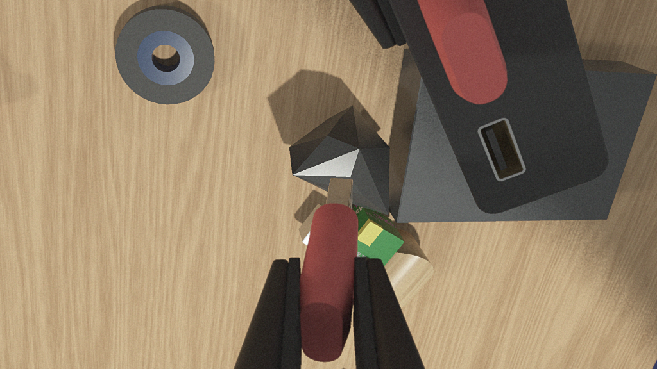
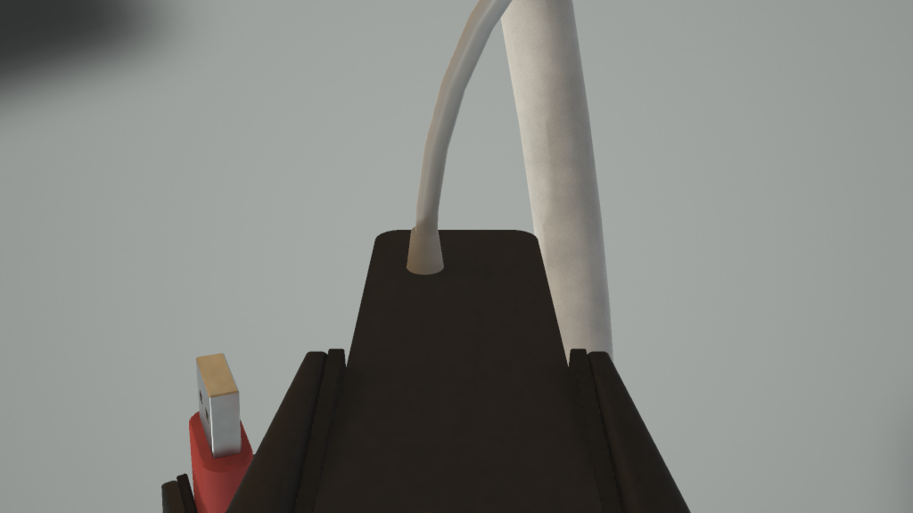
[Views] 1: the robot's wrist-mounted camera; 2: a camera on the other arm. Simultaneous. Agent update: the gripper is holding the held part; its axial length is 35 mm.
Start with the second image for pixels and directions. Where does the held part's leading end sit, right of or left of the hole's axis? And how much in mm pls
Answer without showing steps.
left, 33.1 mm
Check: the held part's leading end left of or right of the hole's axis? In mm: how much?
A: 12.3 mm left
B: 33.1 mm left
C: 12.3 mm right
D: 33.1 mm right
B
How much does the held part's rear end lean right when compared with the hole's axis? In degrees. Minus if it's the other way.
-5
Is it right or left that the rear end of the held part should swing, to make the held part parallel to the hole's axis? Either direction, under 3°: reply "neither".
right
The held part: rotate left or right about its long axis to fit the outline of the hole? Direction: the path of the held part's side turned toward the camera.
left
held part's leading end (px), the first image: x=341, y=202
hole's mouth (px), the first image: x=502, y=150
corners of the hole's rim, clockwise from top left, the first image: x=479, y=129, x=505, y=119, x=523, y=170, x=499, y=179
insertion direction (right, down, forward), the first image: [0.04, -0.54, 0.84]
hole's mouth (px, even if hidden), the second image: x=426, y=356
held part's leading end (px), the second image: x=216, y=373
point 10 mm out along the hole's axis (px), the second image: x=427, y=407
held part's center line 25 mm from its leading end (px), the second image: x=223, y=496
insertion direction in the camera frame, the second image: [0.00, -0.91, -0.42]
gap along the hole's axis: 1.3 mm
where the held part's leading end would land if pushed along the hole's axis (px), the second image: x=215, y=366
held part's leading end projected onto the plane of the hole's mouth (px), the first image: x=341, y=198
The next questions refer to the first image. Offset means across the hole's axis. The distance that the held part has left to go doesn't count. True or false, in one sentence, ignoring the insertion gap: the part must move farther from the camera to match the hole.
False, it must not move farther from the camera.
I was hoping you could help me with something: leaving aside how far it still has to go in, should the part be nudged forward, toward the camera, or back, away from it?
forward
